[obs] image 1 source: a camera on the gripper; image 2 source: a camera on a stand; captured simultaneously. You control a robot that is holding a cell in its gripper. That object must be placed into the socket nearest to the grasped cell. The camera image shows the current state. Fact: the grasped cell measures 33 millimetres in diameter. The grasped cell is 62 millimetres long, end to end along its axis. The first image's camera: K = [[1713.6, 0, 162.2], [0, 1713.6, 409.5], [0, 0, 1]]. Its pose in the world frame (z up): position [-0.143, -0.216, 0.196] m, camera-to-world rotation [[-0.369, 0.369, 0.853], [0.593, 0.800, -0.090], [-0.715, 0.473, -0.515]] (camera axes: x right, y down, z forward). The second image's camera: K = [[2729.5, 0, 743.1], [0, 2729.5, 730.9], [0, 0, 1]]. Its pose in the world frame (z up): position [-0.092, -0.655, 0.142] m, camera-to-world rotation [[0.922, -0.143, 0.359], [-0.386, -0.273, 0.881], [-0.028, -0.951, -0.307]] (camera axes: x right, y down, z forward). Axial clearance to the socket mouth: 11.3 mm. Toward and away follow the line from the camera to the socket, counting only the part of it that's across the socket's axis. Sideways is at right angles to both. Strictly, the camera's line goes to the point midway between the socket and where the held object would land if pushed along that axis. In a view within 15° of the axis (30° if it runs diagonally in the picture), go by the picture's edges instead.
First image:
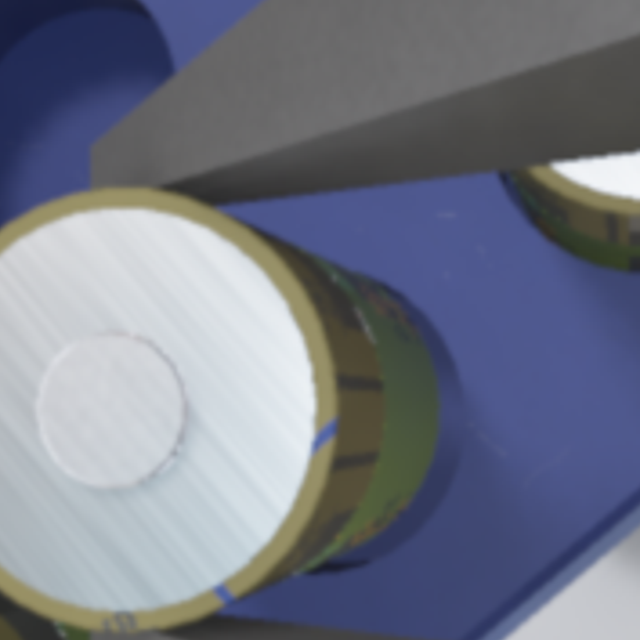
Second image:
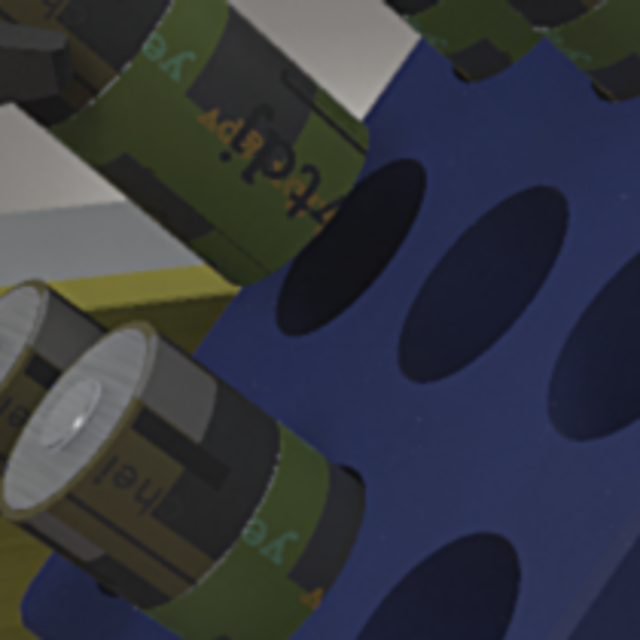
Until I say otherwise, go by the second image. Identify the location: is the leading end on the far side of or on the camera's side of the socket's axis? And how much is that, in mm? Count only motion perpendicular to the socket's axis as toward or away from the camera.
0.8 mm to the camera's side
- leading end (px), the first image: (287, 409)
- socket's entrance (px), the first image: (309, 419)
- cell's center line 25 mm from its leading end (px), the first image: (232, 409)
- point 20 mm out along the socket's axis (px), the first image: (274, 414)
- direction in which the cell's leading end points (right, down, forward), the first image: [0.28, 0.00, 0.96]
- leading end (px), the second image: (298, 205)
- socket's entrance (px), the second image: (349, 246)
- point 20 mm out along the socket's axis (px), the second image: (255, 169)
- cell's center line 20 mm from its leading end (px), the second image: (202, 122)
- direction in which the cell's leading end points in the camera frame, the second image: [0.65, 0.54, 0.54]
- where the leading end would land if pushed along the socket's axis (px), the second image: (350, 248)
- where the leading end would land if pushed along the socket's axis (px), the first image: (306, 412)
